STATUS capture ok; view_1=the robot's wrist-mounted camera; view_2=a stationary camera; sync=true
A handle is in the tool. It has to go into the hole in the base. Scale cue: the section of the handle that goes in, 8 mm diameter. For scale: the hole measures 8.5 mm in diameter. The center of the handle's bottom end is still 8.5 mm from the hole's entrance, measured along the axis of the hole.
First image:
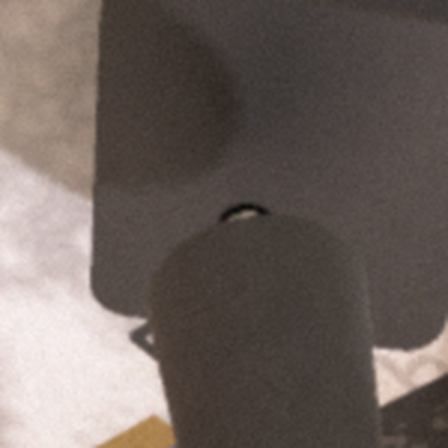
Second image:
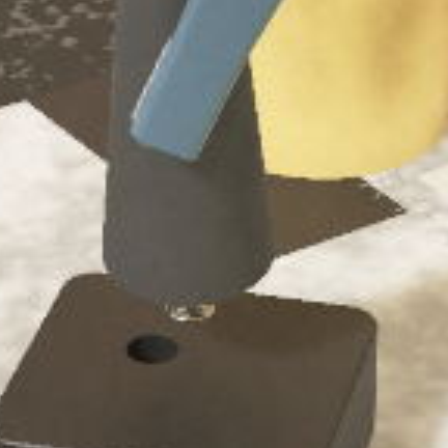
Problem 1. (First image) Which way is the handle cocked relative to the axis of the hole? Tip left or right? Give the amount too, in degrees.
left, 9°
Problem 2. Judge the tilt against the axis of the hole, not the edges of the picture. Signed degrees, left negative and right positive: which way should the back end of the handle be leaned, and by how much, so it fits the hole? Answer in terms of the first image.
-9°
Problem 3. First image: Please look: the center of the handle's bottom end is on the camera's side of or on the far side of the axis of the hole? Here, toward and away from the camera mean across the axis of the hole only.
camera's side
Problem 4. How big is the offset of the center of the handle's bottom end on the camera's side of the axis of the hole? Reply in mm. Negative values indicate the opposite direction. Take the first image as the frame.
6.3
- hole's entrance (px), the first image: (247, 228)
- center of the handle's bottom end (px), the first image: (245, 235)
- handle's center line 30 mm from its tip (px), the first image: (275, 414)
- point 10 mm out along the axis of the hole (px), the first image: (244, 281)
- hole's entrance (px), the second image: (152, 349)
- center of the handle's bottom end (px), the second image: (190, 307)
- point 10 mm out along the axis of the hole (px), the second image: (151, 296)
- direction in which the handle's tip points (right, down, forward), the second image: [0.06, 0.78, 0.62]
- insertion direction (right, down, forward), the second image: [0.03, 0.87, 0.49]
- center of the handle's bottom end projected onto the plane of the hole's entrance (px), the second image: (191, 352)
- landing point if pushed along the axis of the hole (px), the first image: (248, 190)
